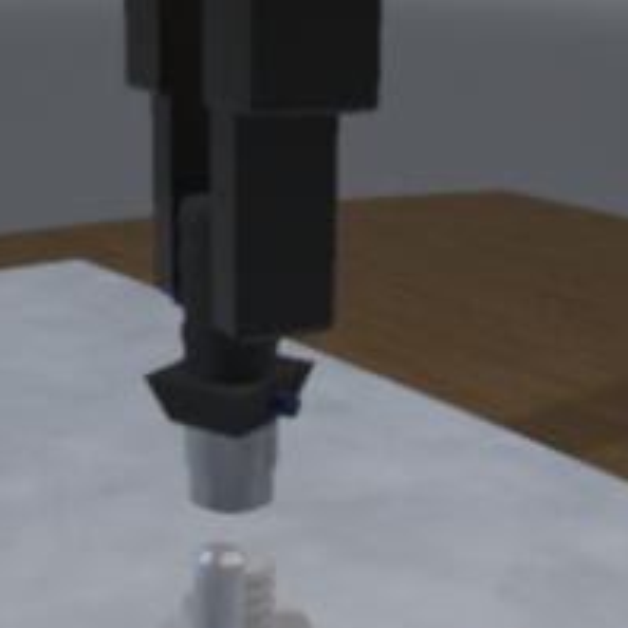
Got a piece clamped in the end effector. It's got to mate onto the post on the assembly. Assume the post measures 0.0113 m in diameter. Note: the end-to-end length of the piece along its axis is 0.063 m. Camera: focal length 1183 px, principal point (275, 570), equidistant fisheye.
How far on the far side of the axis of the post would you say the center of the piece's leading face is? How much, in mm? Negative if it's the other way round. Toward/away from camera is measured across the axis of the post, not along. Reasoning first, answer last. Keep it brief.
Leading end at (231, 495), post at (220, 548)
Gap along the axis ≈ 13.2 mm
Pushed straight on, it lands at (228, 553)
Its miss has a component of 5.0 px nearer to the camera
Scale that way ≈ 1.64 px/mm
Offset = 5.0 / 1.64 = 3.0 mm
Answer: -3.0
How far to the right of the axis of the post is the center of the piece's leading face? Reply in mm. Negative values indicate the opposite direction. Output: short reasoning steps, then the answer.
Leading end at (231, 495), post at (220, 548)
Gap along the axis ≈ 13.2 mm
Pushed straight on, it lands at (228, 553)
Its miss has a component of 8.0 px to the right
Scale that way ≈ 4.59 px/mm
Offset = 8.0 / 4.59 = 1.7 mm
Answer: 1.7
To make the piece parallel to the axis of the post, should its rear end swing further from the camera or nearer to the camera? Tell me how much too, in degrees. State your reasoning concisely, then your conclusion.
If it were straight, the piece would be seen about 72° from end-on
It's seen about 65° from end-on
Its rear end leans 72 - 65 = 7° nearer to the camera, so its leading end points further from the camera
Answer: 7° further
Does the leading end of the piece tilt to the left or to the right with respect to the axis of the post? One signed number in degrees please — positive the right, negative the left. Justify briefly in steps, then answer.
Leading end at (231, 495)
30 mm back along its center line: (230, 361)
If it were straight, that would be at (239, 357)
The difference has a component of 8.2 px to the left
At about 4.9 px/mm, that's 8.2 / 4.9 = 1.7 mm
Its rear end leans asin(1.7 / 30) = 3° that way, so its leading end points to the right
Answer: 3
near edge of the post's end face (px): (220, 554)
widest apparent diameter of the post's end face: 33 px
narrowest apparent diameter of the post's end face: 12 px
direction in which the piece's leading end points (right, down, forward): [-0.01, 0.88, 0.48]
